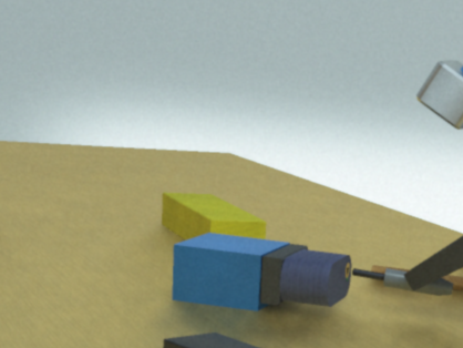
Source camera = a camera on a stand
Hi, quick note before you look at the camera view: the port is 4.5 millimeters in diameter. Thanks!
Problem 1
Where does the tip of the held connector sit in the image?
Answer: (352, 271)
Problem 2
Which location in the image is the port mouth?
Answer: (347, 270)
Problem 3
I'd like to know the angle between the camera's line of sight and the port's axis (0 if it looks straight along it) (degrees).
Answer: 76°
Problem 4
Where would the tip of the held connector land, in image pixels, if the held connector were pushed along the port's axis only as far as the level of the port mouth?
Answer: (347, 271)
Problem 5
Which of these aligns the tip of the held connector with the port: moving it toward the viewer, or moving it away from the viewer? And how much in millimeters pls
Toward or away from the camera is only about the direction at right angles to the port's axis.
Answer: Hard to tell from this view: somewhere between 3 mm toward and 8 mm away. I'd look again from closer, or from another side.
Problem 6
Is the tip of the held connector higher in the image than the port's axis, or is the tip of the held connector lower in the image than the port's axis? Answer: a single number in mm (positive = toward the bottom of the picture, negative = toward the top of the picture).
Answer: 0
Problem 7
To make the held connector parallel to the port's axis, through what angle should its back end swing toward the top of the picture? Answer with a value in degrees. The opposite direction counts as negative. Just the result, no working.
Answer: 3
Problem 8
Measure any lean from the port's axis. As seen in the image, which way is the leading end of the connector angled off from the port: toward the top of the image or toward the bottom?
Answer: top
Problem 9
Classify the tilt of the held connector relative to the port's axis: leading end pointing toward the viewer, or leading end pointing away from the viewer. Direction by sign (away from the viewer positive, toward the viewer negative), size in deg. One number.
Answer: -7
